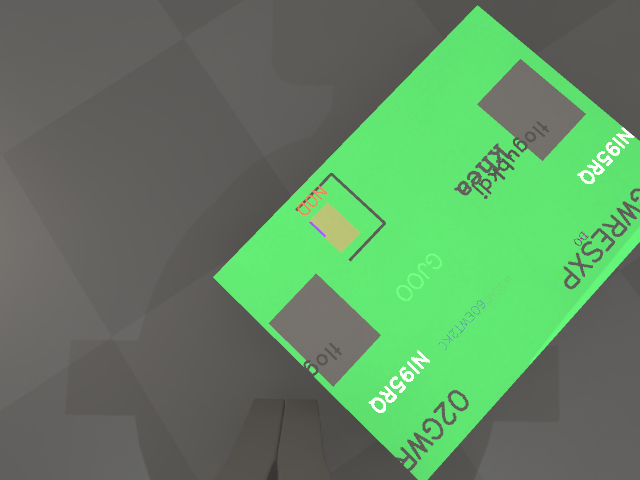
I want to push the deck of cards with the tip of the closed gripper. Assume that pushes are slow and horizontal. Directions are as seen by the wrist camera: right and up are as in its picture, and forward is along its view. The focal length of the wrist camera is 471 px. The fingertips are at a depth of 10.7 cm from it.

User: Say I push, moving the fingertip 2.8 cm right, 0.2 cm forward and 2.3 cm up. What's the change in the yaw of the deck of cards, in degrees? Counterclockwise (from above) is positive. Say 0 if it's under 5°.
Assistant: 10
